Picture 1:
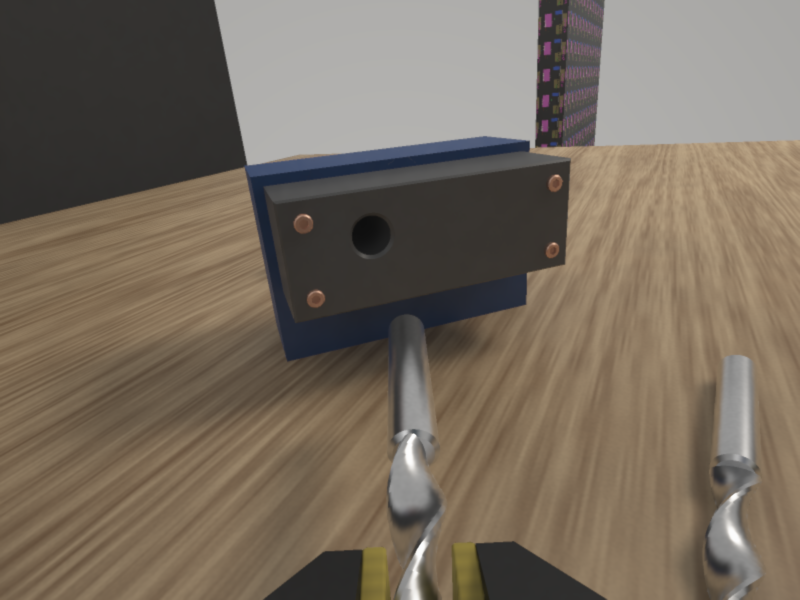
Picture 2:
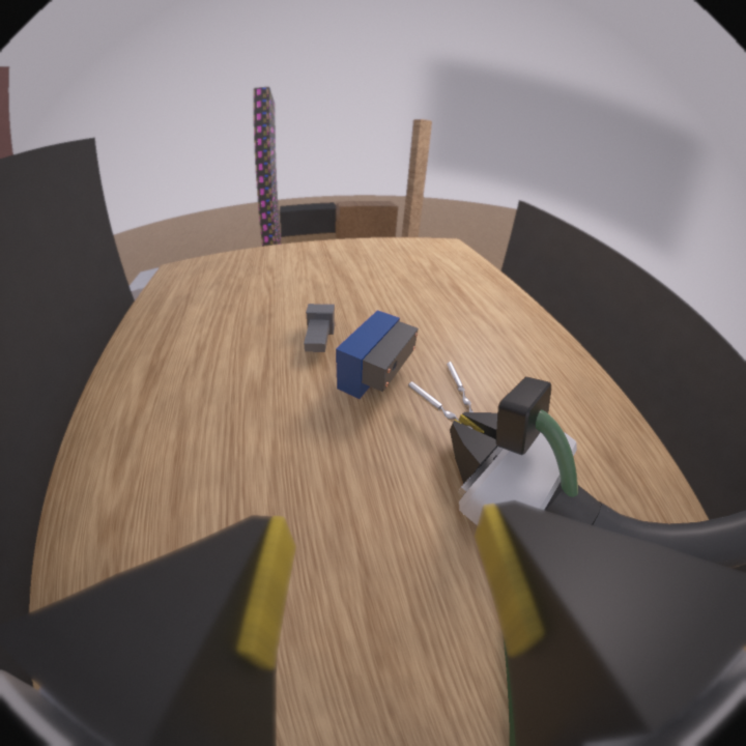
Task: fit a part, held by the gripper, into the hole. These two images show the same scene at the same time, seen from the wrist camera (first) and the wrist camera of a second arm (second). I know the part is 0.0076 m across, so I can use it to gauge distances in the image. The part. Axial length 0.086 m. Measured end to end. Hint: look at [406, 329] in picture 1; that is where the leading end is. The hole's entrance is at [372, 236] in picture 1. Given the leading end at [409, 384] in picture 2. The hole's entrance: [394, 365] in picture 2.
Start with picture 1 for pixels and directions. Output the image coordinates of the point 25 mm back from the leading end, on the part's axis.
[410, 397]

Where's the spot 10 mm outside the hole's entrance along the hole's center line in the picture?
[385, 247]

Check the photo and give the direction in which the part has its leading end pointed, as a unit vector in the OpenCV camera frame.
[-0.01, -0.40, 0.92]

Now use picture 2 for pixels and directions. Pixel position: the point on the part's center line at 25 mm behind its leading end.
[429, 399]

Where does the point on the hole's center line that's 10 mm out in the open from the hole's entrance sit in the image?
[404, 369]

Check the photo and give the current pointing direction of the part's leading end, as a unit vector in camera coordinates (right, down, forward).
[-0.67, -0.54, 0.50]

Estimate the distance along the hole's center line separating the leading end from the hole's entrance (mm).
17.7

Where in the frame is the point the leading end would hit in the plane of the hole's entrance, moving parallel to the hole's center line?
[393, 377]

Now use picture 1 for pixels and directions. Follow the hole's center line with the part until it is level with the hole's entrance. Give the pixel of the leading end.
[381, 300]

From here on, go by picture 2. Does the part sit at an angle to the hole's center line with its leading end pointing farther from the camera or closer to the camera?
farther

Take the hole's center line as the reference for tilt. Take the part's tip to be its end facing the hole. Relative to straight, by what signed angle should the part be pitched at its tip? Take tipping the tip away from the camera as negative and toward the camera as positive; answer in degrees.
+13.3°

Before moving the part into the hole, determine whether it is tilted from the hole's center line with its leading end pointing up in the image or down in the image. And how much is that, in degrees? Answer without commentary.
13.4 deg up

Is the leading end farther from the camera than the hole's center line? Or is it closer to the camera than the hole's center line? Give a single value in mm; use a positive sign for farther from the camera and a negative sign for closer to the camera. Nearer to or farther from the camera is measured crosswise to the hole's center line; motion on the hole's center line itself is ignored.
11.9

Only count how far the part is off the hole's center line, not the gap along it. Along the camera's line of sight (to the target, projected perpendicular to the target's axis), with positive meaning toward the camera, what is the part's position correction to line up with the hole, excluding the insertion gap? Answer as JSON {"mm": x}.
{"mm": 11.9}

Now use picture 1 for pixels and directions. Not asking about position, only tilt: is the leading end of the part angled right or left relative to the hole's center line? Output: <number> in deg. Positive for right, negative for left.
18.6

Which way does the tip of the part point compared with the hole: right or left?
Right
